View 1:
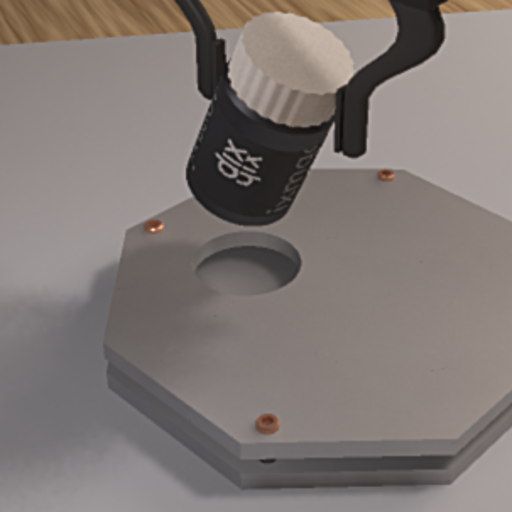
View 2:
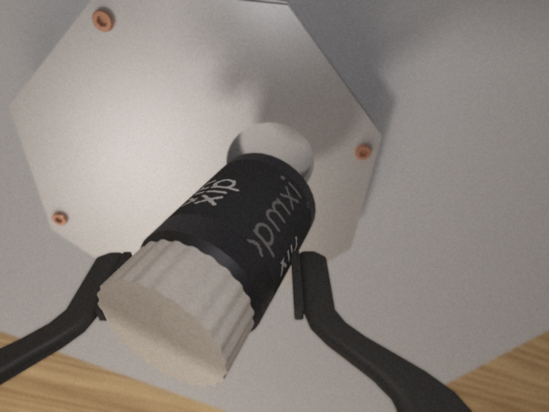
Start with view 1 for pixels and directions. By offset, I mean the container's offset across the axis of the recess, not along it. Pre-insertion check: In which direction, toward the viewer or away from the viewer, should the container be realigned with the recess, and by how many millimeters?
Away from the viewer, 3.2 mm

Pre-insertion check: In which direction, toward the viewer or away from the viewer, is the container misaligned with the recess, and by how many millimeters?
Toward the viewer, 3.2 mm

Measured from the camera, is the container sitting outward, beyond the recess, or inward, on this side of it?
Inward

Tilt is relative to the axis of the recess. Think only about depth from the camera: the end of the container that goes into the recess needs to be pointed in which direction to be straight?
Toward the camera

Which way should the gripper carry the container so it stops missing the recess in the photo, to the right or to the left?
It should carry it to the right.

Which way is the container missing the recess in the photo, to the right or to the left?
It's missing it to the left.

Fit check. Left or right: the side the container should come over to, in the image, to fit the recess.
Right

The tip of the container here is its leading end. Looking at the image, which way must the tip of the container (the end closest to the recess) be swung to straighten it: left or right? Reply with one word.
right
